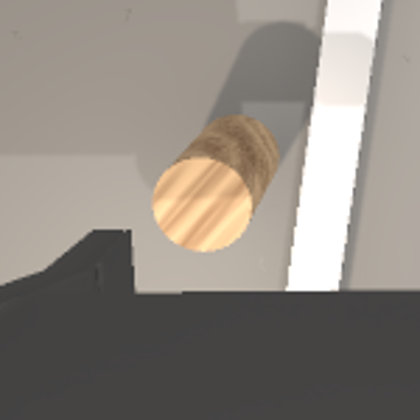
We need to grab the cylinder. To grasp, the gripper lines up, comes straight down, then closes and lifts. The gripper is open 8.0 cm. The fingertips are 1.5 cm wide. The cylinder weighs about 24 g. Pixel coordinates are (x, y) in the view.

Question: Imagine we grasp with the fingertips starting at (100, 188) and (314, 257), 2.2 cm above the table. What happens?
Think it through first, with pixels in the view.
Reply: Way in: clear.
The fingers overlap it by 2.7 cm from their tips.
They meet a corner or a slope.
That's too steep for friction to hold.
Answer: It slips out as the fingers close.
